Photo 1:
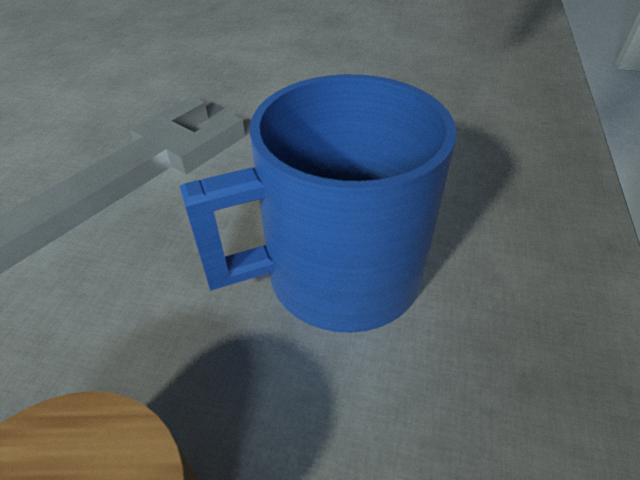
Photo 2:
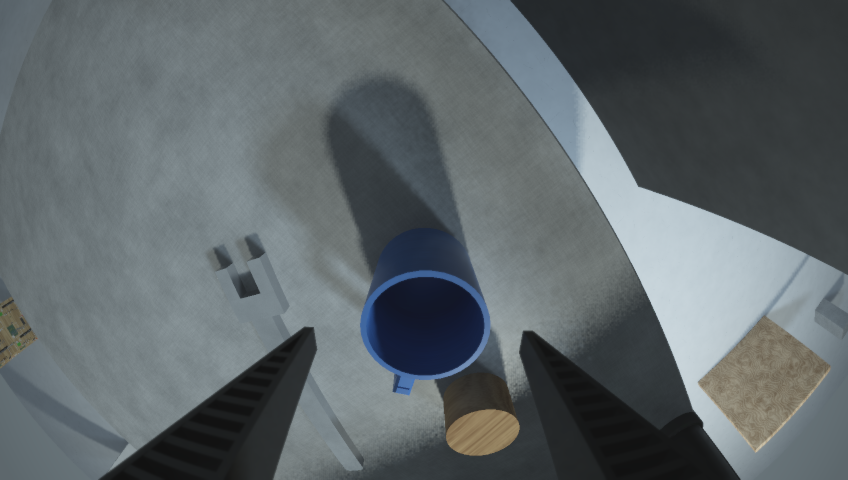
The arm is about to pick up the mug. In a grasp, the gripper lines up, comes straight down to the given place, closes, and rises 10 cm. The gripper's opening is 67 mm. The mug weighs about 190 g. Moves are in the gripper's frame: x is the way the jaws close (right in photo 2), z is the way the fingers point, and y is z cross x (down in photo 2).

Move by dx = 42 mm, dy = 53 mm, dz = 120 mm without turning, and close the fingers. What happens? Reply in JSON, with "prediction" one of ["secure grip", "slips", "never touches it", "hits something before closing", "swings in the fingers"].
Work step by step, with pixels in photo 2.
Open fingertips: (431, 307) and (524, 306)
Their height above the table: 36 mm
Way in: clear.
The fingers overlap it by 45 mm from their tips.
Width at the pads: 7 mm
Once gripped, the pads press on it about 10° from head-on.
Weight: about 190 g
Center of mass: (422, 301), 35 mm horizontally from the middle of where it's gripped
The pads can hold that.
Answer: {"prediction": "secure grip"}
